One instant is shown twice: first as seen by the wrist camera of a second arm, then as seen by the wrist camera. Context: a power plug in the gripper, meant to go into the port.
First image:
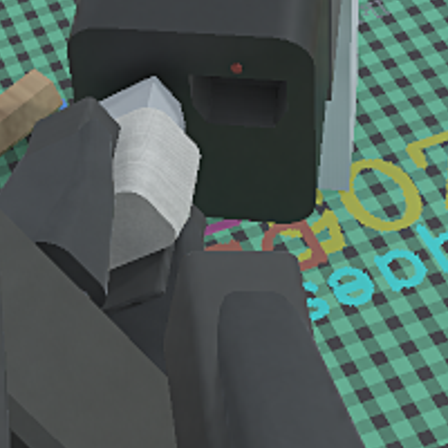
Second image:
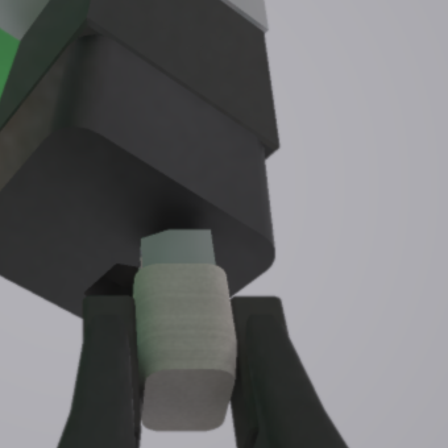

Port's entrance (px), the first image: (238, 102)
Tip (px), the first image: (139, 115)
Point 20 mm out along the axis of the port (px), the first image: (226, 185)
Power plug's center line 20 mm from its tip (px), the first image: (122, 188)
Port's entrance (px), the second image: (124, 292)
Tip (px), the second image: (172, 257)
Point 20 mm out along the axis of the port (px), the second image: (117, 369)
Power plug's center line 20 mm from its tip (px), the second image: (180, 344)
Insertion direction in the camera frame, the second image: [0.10, -0.65, 0.75]
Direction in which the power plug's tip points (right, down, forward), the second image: [0.00, -0.71, 0.70]
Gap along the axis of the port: 3.8 mm
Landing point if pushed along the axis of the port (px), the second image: (172, 244)
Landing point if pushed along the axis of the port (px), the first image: (142, 100)
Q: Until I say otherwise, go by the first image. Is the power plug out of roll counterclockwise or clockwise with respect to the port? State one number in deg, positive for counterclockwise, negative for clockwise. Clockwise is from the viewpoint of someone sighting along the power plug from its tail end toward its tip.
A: 34
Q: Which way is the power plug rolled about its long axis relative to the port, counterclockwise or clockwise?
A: Counterclockwise
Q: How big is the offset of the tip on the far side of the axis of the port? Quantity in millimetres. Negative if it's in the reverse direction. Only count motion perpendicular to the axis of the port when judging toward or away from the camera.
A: 4.3
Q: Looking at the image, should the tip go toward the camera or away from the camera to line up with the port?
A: Toward
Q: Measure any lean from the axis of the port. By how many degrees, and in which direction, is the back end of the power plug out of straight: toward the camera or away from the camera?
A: 7°, toward the camera
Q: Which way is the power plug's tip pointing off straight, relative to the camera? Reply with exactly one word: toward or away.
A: away
